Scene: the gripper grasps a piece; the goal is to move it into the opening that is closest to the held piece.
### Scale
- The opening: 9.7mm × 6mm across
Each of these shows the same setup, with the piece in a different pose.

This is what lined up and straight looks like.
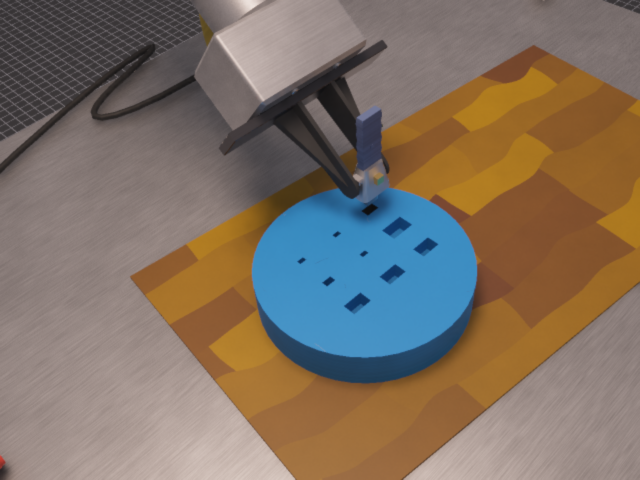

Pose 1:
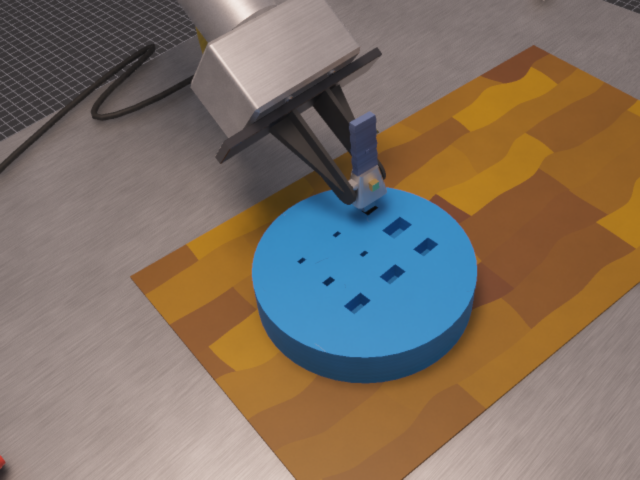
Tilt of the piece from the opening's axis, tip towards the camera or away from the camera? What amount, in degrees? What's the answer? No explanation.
Towards, 1 degree

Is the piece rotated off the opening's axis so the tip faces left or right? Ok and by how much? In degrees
Right, 2 degrees

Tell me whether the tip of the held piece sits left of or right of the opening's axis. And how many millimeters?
Left, 2 mm

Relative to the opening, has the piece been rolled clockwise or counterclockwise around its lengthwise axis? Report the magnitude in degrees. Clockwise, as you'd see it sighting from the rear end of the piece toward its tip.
Clockwise, 5 degrees
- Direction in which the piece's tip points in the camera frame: [0.08, 0.69, 0.72]

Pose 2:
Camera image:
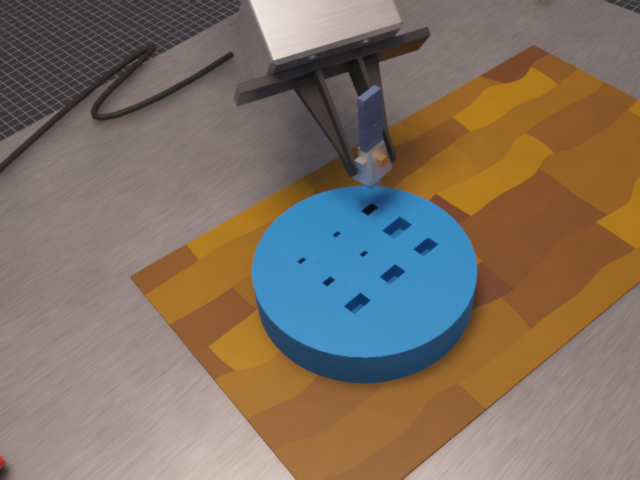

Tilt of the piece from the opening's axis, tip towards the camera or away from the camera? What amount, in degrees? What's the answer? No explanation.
Towards, 1 degree

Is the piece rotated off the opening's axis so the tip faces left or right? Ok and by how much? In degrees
Right, 2 degrees

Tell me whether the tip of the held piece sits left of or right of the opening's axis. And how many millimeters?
Right, 2 mm

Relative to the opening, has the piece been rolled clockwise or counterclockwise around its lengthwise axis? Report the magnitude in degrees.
Counterclockwise, 4 degrees
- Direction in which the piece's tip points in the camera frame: [0.08, 0.68, 0.73]

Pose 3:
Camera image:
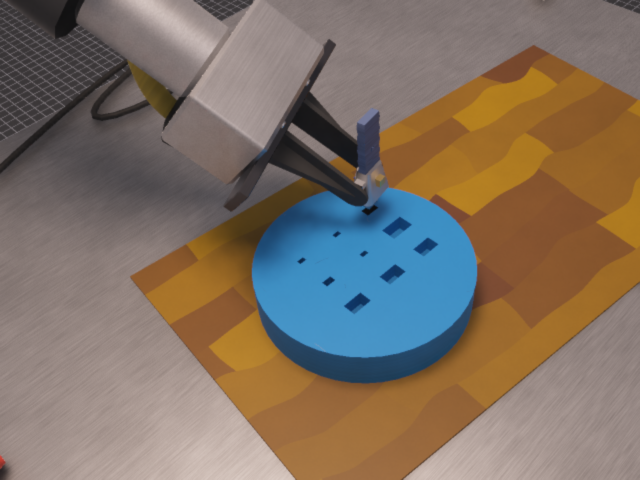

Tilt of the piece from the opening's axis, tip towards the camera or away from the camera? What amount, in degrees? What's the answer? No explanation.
Away, 1 degree

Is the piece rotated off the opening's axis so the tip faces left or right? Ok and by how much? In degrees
0 degrees

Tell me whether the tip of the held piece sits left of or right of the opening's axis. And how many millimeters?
0 mm

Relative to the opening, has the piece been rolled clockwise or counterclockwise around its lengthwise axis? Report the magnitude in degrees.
Counterclockwise, 11 degrees
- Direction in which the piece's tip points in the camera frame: [0.06, 0.66, 0.75]
